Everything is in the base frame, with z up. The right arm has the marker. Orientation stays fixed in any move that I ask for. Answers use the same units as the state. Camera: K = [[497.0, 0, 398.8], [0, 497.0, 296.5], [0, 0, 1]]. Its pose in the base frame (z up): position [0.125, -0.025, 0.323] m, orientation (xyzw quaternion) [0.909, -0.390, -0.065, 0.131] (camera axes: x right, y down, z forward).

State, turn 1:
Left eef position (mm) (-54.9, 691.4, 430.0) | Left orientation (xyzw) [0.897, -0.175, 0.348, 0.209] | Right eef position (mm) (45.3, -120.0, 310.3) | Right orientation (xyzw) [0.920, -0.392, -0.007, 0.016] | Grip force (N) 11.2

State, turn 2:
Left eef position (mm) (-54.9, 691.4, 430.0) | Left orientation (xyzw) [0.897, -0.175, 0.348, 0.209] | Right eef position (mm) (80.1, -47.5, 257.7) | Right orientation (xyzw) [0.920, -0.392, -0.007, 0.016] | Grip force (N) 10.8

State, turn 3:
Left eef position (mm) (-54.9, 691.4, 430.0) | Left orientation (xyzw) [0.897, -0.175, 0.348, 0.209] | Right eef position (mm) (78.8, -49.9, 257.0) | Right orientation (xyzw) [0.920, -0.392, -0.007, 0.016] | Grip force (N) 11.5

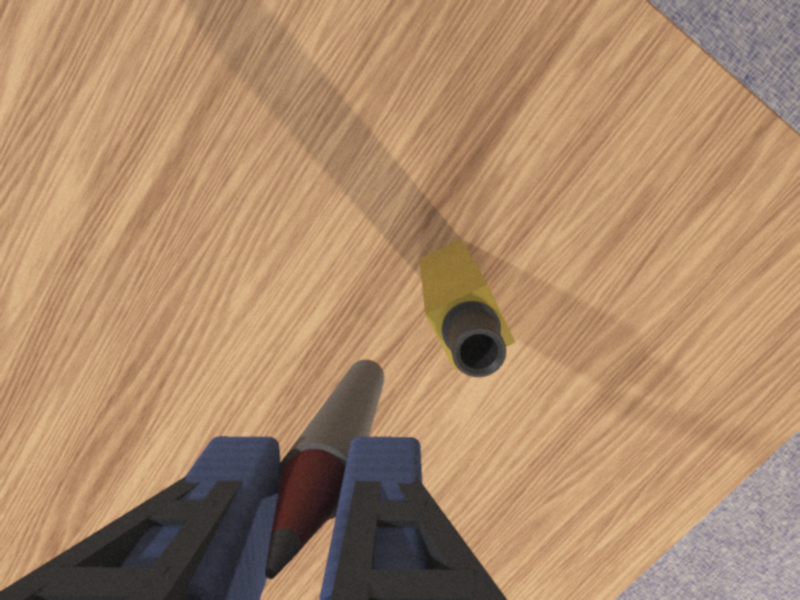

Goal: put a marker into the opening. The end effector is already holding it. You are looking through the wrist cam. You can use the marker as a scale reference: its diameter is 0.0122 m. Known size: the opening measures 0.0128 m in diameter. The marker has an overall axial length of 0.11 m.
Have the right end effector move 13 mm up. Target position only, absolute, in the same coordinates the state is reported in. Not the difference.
(78.8, -49.9, 270.0)

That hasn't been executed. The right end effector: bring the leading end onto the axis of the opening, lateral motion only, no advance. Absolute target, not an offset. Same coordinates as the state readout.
(108.9, -72.8, 257.0)

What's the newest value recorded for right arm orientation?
[0.920, -0.392, -0.007, 0.016]
